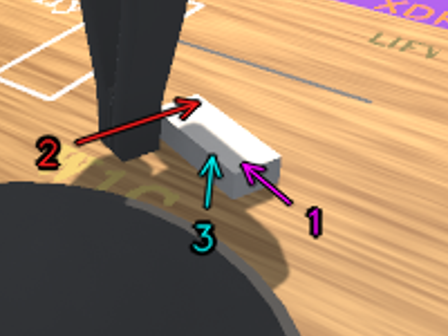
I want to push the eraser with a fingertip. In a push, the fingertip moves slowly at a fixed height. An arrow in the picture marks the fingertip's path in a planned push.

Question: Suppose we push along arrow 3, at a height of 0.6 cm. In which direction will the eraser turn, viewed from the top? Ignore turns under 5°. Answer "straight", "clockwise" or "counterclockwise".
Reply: counterclockwise
